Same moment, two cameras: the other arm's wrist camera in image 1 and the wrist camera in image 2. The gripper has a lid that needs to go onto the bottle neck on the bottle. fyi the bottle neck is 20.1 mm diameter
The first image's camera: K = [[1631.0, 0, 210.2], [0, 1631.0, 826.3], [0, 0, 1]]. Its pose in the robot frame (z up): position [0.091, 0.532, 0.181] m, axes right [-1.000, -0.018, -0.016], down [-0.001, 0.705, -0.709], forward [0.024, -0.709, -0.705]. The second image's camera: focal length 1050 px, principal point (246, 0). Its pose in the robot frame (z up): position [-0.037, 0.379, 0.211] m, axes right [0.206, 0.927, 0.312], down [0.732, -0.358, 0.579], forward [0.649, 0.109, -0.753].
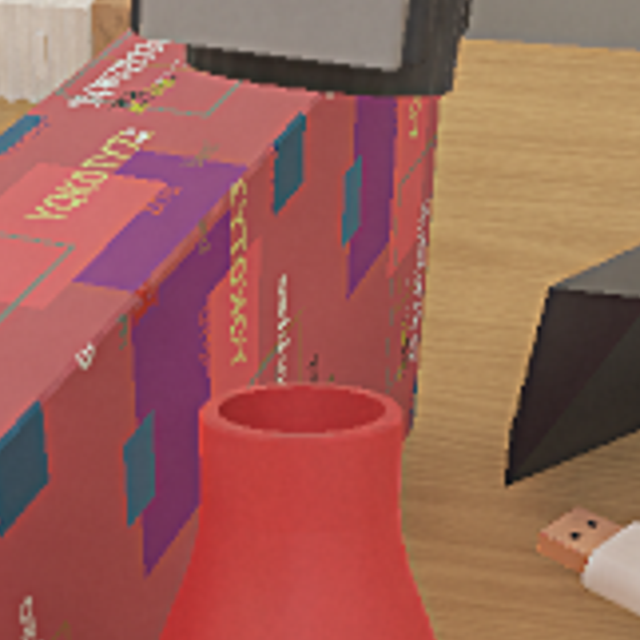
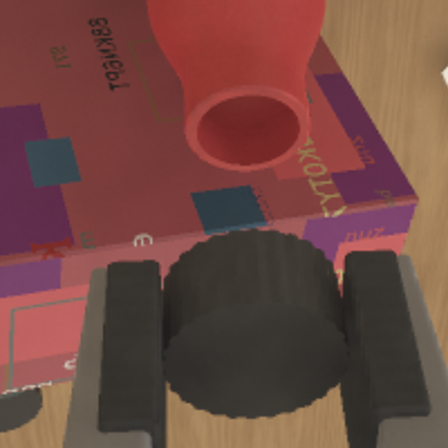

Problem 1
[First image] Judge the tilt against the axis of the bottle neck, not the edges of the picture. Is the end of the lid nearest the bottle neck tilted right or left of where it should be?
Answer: left

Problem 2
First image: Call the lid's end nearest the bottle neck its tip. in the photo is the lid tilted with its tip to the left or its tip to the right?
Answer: left

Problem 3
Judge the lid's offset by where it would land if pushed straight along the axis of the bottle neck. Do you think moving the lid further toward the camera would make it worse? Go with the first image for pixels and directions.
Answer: No

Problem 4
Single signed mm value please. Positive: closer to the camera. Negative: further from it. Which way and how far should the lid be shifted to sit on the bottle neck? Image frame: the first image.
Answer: 1.6

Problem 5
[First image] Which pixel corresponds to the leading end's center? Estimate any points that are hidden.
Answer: (318, 75)

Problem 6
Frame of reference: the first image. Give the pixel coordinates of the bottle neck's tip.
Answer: (301, 408)

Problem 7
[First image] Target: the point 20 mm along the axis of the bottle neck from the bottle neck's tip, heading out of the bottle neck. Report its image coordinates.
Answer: (305, 191)

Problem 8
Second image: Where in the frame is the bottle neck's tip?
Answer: (248, 131)

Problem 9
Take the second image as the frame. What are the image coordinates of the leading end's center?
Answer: (250, 289)

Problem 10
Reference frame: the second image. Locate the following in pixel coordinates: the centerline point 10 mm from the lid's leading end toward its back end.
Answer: (255, 351)

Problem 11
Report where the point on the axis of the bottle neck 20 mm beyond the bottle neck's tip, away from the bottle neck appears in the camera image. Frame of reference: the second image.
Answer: (257, 234)

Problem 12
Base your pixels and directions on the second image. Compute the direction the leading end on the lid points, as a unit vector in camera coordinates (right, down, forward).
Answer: [-0.06, -0.57, 0.82]

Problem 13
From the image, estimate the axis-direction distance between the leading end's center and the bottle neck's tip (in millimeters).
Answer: 29.6 mm

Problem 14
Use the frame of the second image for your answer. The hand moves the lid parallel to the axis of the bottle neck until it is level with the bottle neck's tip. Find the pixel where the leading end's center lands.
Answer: (237, 128)

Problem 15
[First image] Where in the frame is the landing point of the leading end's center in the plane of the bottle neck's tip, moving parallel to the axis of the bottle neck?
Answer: (311, 404)

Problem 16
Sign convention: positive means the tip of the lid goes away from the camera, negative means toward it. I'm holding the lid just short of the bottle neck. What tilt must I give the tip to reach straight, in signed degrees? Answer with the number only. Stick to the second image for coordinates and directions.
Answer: -6

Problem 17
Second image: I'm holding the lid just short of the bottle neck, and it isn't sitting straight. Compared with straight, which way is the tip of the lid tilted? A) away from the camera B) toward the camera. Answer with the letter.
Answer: A
